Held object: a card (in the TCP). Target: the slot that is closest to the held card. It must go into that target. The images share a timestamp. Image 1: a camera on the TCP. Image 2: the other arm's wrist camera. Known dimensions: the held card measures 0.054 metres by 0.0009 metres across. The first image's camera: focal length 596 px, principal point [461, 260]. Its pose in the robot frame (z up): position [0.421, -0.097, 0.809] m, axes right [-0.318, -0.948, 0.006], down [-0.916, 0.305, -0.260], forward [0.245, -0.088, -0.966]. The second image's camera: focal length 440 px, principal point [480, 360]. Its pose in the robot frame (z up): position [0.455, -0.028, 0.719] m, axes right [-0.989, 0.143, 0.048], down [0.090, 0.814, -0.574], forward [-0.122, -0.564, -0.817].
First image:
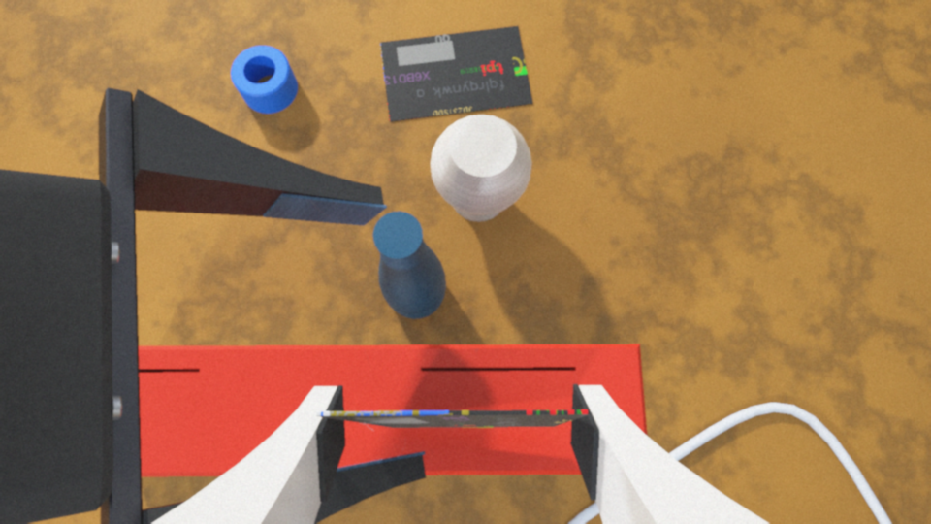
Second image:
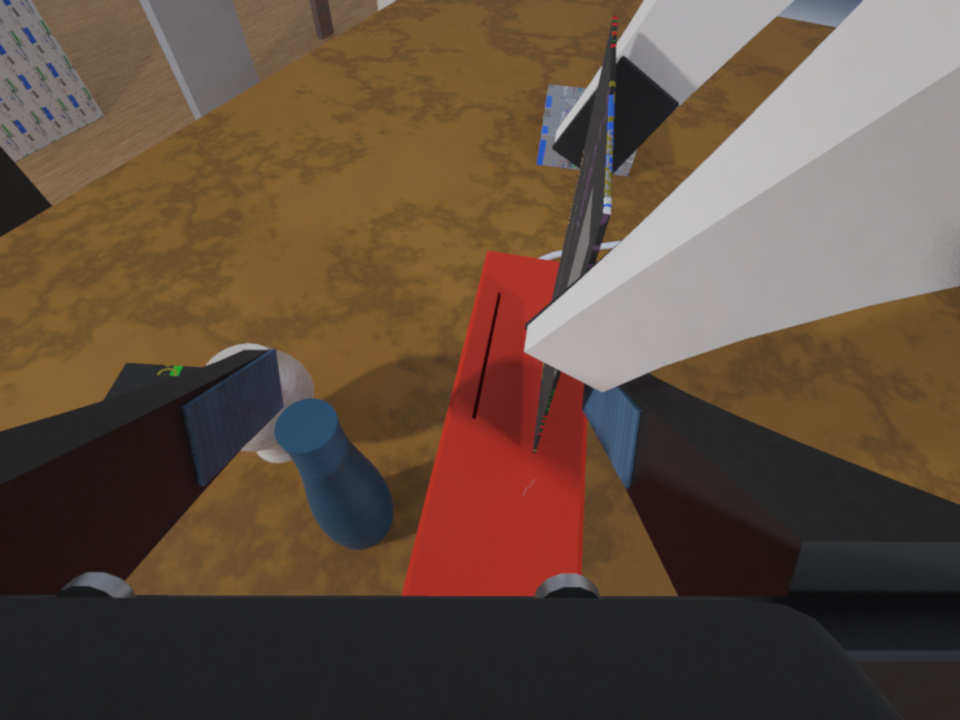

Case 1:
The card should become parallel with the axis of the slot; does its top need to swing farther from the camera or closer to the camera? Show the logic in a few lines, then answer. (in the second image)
If it were straight, the card would be seen about 35° from end-on
It's seen about 31° from end-on
Its top leans 35 - 31 = 4° closer to the camera, so its tip points farther from the camera
So: farther

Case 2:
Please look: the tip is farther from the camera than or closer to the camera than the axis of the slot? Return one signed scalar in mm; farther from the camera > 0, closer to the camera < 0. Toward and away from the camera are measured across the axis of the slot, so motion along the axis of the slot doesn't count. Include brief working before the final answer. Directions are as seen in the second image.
Tip at [543, 373], slot at [488, 349]
Gap along the axis ≈ 4.6 mm
Pushed straight in, it lands at [540, 381]
Its miss has a component of 21.5 px closer to the camera
Scale that way ≈ 2.44 px/mm
Offset = 21.5 / 2.44 = 8.8 mm
So: -8.8

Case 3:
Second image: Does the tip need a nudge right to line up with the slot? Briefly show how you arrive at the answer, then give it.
Tip at [543, 373], slot at [488, 349]
Gap along the axis ≈ 4.6 mm
Pushed straight in, it lands at [540, 381]
Its miss has a component of 58.0 px right
Scale that way ≈ 3.0 px/mm
Offset = 58.0 / 3.0 = 19.3 mm
So: no

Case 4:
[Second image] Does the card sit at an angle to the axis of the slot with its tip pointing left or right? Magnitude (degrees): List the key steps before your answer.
Tip at [543, 373]
50 mm back along its center line: [570, 262]
If it were straight, that would be at [579, 252]
The difference has a component of 7.9 px left
At about 4.51 px/mm, that's 7.9 / 4.51 = 1.8 mm
Its top leans asin(1.8 / 50) = 2° that way, so its tip points right
So: right, 2°
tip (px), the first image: [472, 426]
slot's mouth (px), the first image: [498, 369]
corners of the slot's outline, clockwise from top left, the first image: [423, 367], [572, 366], [573, 370], [423, 371]
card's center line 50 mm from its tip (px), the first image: [462, 420]
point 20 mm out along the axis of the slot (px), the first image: [502, 363]
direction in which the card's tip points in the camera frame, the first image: [0.07, 0.29, 0.95]
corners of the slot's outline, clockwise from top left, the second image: [497, 294], [501, 294], [476, 416], [472, 415]
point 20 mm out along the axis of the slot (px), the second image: [492, 310]
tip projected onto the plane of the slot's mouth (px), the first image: [472, 425]
